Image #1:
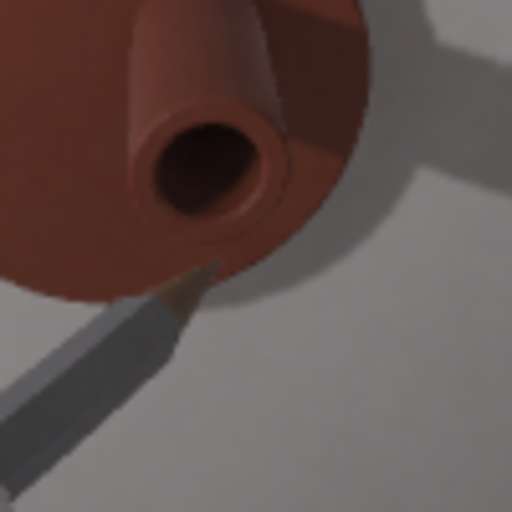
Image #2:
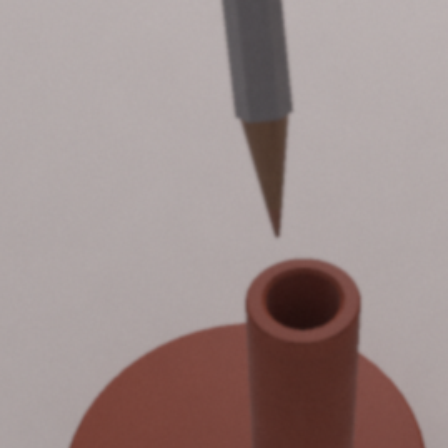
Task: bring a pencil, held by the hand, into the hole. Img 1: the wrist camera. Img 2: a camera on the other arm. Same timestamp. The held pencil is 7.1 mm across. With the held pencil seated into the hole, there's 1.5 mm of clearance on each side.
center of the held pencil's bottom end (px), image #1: x=219, y=260
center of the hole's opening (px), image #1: x=209, y=173
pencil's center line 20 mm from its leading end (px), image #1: x=122, y=348
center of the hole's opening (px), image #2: x=303, y=298
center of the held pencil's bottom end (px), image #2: x=277, y=236
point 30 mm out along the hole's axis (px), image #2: x=303, y=124
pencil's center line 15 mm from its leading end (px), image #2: x=265, y=121
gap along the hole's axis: 13.3 mm
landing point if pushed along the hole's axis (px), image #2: x=278, y=307
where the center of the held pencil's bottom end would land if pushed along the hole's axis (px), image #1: x=214, y=206
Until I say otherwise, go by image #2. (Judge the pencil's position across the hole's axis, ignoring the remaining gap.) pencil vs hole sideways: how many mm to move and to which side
3.3 mm, right
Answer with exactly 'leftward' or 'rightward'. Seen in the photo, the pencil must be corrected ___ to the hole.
rightward
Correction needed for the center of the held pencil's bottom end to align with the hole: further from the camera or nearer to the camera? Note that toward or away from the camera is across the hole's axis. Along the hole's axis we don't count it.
further
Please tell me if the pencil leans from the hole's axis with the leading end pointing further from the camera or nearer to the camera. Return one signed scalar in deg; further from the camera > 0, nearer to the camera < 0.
-23.8
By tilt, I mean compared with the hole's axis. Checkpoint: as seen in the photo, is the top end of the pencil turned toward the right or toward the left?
left
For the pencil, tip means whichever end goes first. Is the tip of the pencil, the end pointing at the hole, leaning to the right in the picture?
Yes
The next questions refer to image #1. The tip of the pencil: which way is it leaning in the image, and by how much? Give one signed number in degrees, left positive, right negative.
-23.9°
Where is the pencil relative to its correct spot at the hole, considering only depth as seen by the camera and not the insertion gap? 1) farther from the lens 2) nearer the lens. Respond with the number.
1
